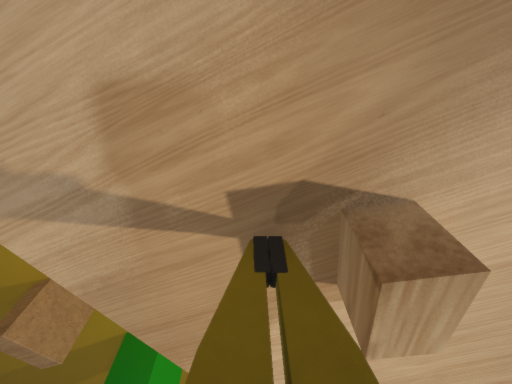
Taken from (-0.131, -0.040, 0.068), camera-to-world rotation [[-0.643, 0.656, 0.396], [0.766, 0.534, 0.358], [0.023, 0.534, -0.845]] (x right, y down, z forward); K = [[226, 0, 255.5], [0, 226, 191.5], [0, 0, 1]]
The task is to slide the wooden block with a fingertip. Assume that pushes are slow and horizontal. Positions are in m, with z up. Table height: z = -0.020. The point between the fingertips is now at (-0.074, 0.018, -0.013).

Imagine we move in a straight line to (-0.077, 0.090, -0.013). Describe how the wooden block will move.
It slides, and turns counterclockwise by about 35° (seen from above).

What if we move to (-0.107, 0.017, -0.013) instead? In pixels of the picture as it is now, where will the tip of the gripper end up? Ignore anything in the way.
(316, 198)

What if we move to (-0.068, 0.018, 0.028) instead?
(265, 336)

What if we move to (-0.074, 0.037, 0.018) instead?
(307, 319)
